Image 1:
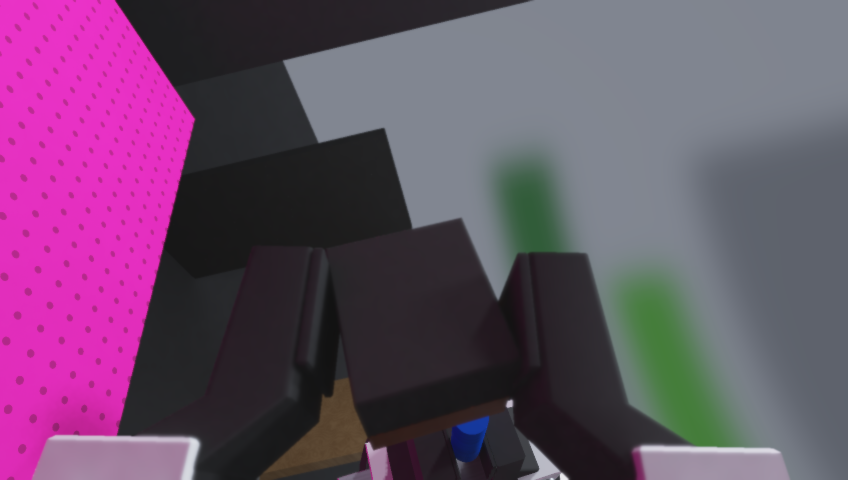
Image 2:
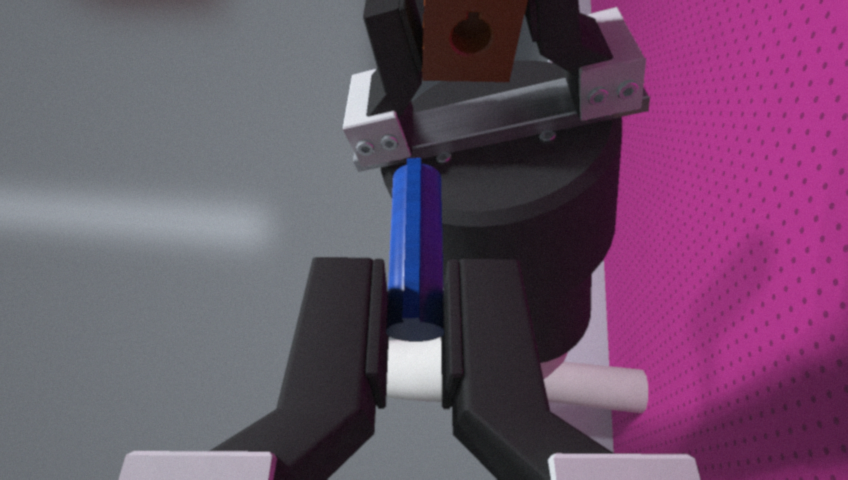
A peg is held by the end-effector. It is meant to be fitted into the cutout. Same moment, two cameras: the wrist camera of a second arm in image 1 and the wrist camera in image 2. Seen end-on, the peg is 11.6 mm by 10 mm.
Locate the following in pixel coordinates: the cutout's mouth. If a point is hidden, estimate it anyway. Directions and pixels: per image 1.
[419, 360]
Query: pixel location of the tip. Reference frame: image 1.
[471, 415]
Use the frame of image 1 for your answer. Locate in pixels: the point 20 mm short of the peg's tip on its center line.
[467, 435]
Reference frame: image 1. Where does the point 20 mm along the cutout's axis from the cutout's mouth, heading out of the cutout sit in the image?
[422, 395]
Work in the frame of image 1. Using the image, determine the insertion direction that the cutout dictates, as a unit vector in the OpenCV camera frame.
[-0.02, -0.60, -0.80]
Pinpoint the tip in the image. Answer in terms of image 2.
[417, 179]
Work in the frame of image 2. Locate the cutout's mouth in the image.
[471, 37]
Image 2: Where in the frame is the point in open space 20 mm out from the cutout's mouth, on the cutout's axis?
[475, 92]
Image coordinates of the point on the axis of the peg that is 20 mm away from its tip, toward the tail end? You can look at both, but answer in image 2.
[416, 264]
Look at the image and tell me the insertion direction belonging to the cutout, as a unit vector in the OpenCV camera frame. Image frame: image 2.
[0.00, -0.86, 0.51]
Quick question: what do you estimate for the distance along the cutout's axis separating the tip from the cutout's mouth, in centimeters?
4.55
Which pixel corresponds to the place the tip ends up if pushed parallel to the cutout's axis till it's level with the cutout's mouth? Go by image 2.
[419, 39]
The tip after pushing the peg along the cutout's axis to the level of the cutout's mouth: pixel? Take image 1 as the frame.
[484, 346]
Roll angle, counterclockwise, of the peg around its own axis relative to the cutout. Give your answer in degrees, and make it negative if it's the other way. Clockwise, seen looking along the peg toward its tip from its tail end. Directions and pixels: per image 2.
+7
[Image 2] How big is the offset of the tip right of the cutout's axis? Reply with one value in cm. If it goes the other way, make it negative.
-1.34
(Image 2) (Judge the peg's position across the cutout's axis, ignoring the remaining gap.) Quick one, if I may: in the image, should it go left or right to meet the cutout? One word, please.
right
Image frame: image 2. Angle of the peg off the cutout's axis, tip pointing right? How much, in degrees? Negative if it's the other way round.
0
